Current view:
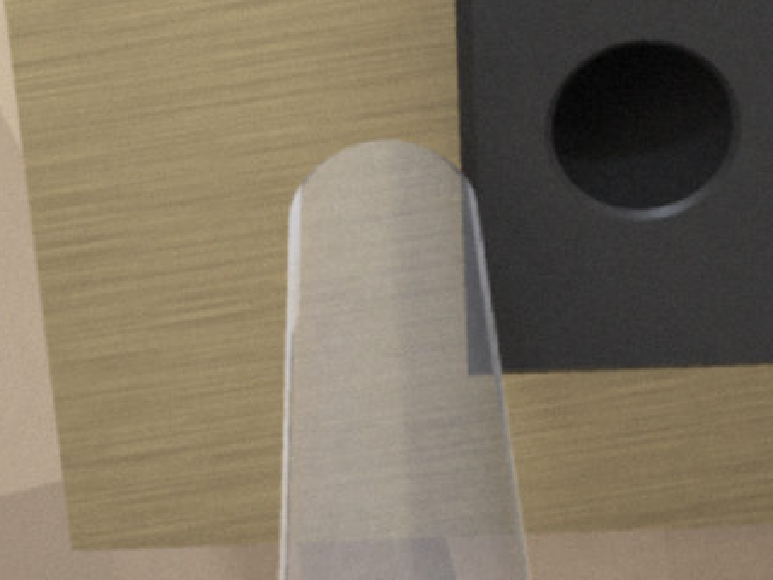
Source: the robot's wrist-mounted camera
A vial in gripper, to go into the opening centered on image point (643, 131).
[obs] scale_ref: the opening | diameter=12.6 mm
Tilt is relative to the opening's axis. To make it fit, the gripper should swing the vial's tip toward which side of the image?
Right
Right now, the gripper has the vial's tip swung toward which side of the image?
Left
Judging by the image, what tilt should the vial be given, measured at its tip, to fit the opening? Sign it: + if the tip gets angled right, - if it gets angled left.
3.2°
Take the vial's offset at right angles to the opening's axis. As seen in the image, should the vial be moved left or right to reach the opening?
Right
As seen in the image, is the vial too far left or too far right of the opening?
Too far left
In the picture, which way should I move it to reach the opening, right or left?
right
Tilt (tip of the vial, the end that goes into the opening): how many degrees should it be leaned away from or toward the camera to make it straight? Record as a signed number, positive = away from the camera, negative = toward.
9.0°
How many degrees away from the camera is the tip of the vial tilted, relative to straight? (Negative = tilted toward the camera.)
-9.0°
